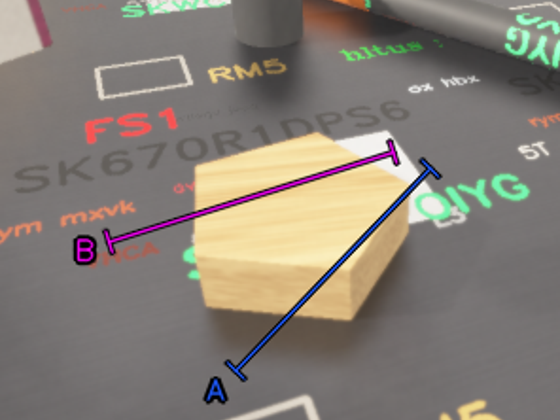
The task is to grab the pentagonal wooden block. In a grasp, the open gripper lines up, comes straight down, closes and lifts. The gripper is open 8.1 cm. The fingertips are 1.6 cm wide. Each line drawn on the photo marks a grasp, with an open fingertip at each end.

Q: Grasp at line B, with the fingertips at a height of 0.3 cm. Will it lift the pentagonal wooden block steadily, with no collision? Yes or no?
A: Yes
